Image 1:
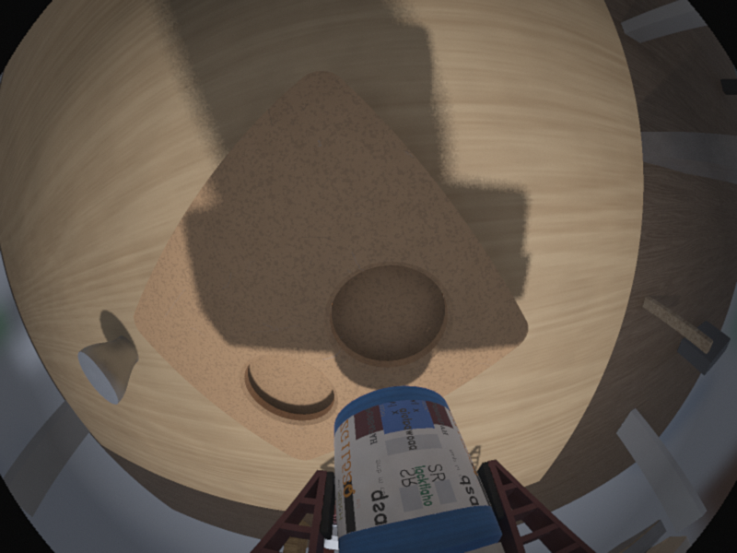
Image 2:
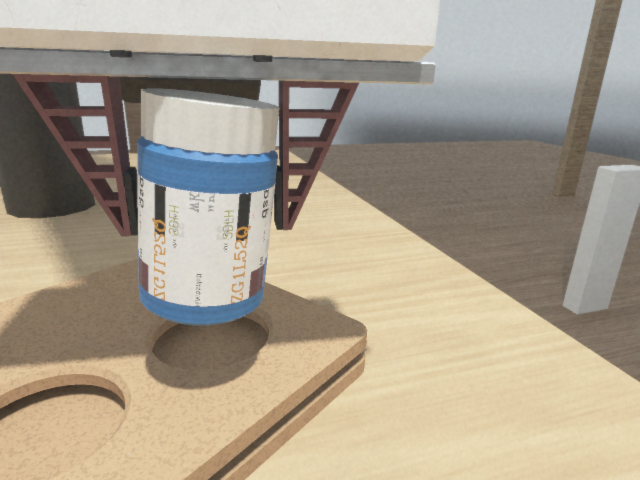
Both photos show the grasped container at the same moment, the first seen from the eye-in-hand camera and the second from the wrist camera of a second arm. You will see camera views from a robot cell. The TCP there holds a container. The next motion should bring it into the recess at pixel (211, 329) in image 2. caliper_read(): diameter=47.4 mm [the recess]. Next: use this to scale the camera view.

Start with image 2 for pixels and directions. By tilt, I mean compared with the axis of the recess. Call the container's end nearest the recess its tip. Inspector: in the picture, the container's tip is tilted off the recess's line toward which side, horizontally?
Left
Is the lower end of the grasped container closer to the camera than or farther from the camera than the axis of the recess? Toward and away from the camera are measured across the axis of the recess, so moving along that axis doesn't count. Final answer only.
closer
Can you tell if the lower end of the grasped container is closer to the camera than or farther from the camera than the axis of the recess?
closer
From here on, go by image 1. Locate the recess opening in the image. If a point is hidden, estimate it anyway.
(389, 324)
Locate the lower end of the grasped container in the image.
(391, 420)
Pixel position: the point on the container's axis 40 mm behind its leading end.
(415, 526)
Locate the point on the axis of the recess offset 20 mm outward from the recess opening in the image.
(393, 356)
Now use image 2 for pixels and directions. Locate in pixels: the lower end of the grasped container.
(203, 296)
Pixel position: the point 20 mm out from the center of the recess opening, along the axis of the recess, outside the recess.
(208, 286)
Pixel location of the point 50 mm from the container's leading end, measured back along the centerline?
(210, 148)
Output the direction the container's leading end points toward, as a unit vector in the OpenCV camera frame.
[-0.14, 0.93, 0.35]
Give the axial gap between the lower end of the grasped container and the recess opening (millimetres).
28 mm
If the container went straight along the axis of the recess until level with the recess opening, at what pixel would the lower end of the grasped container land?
(208, 365)
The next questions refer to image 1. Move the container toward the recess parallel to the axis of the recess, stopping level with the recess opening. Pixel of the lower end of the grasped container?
(388, 369)
